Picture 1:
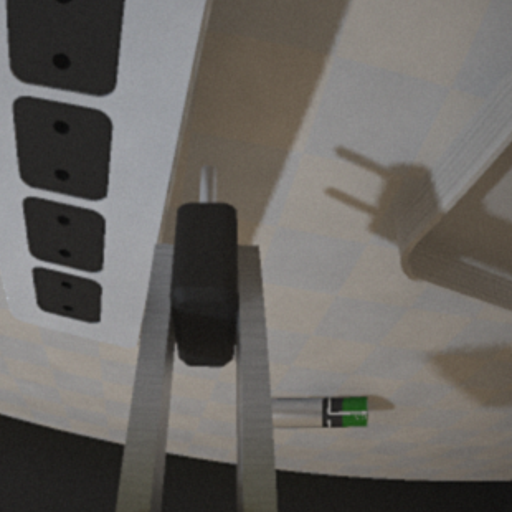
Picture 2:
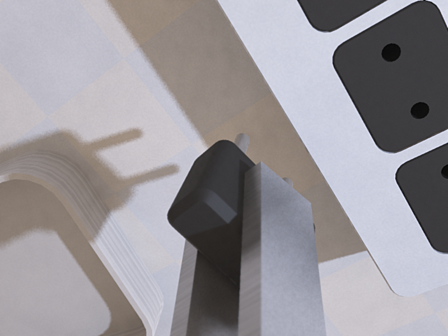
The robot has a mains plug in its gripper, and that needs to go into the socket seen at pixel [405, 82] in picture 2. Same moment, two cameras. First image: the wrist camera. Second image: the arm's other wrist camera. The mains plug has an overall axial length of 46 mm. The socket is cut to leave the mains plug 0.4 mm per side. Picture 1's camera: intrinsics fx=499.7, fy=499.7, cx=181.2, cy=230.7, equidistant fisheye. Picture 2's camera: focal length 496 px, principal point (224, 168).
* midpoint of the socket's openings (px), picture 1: (61, 152)
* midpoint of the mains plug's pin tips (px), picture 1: (209, 193)
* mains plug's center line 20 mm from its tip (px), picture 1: (207, 249)
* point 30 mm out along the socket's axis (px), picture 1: (25, 228)
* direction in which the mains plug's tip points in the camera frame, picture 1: [0.06, -0.77, 0.64]
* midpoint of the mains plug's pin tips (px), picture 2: (264, 161)
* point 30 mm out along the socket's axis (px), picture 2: (434, 121)
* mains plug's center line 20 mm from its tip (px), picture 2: (254, 197)
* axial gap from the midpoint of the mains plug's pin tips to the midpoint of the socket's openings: 3.8 mm
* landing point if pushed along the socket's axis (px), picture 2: (265, 155)
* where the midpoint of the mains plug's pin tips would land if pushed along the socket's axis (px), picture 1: (211, 184)

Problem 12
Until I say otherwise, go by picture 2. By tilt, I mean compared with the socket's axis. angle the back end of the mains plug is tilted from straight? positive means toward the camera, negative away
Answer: -2°

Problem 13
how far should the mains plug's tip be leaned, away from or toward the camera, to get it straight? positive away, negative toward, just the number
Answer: +2°

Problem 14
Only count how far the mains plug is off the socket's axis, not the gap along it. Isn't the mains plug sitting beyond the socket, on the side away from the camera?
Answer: Yes

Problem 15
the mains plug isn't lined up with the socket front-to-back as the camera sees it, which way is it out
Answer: back, away from the camera

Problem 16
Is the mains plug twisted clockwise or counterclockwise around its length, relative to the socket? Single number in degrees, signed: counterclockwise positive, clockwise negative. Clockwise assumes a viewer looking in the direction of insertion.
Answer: 12
